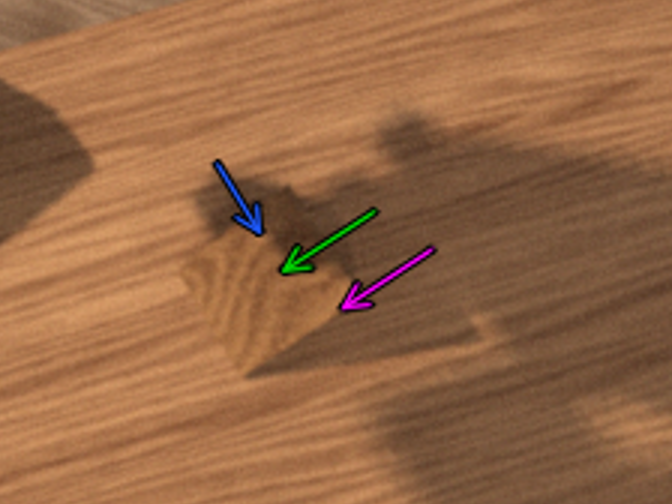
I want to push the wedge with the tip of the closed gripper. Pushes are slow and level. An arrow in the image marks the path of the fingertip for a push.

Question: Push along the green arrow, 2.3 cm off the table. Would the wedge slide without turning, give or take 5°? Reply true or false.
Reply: true

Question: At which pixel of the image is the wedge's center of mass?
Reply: (283, 272)

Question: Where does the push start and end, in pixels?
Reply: From (374, 211) to (284, 270)
